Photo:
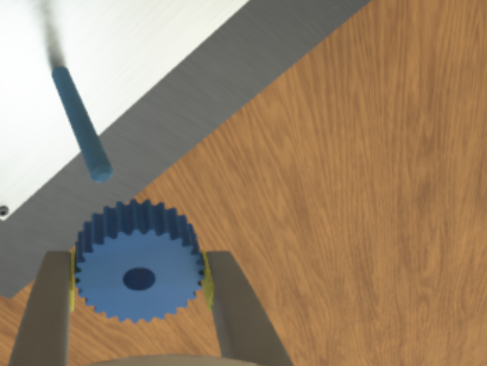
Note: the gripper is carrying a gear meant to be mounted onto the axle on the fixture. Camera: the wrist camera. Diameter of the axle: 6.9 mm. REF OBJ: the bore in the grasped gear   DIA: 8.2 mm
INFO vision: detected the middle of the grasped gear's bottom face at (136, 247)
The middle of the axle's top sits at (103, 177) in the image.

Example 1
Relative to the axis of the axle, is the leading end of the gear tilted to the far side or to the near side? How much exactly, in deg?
Far side, 13.7 degrees

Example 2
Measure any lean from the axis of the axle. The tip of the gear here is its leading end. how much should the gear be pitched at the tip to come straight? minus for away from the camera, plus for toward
+13.7°

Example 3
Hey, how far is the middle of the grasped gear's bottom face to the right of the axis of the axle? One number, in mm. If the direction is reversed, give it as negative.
0.8

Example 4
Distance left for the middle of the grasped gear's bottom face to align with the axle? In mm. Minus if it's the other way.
0.8

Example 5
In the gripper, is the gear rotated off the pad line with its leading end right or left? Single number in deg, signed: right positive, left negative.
0.0

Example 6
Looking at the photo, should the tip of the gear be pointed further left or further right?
It should be pointed further left.

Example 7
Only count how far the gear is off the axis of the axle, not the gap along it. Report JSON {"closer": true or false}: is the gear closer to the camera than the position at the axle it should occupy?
{"closer": false}

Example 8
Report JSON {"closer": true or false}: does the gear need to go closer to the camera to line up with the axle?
{"closer": true}

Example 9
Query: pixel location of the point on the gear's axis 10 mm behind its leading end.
(138, 274)

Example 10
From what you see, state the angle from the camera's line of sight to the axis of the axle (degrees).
47.0 degrees

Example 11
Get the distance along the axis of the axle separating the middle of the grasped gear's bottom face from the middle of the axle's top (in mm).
23.6 mm

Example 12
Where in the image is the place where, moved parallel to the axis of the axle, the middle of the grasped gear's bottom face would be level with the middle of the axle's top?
(110, 186)

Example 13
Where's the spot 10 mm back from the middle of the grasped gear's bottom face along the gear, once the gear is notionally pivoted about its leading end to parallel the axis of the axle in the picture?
(149, 277)
